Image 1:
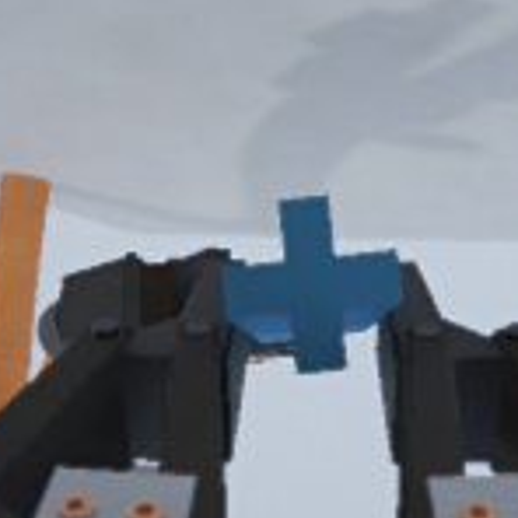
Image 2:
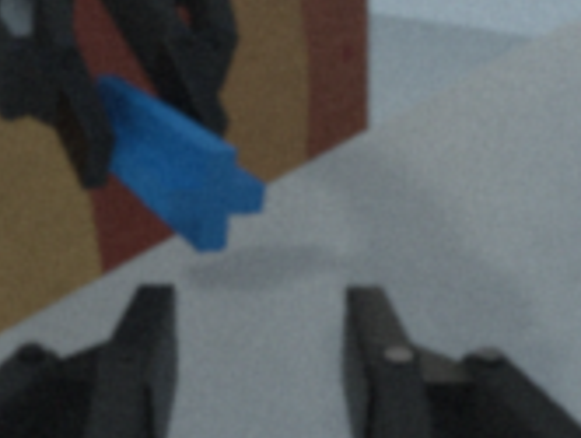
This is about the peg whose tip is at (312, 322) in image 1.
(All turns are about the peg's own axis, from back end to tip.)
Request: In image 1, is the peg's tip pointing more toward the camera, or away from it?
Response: away
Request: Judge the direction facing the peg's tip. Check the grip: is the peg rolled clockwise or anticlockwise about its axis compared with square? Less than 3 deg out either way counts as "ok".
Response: clockwise
